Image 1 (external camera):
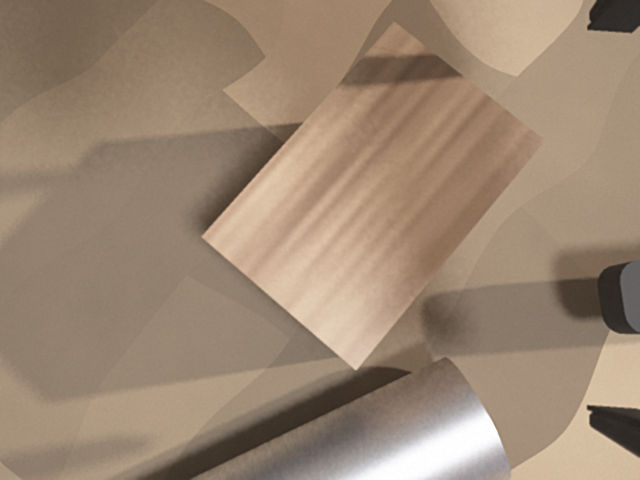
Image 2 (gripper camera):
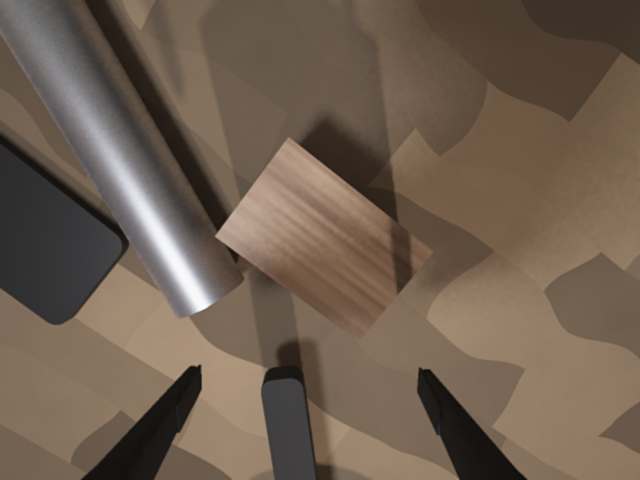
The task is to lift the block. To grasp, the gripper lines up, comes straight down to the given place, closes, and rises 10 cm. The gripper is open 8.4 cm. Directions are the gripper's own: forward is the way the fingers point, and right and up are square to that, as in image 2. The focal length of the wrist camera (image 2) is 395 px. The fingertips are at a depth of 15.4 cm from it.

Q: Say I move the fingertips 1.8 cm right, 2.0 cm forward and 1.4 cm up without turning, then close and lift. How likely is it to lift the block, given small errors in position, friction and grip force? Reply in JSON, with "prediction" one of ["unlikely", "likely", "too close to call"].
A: {"prediction": "unlikely"}
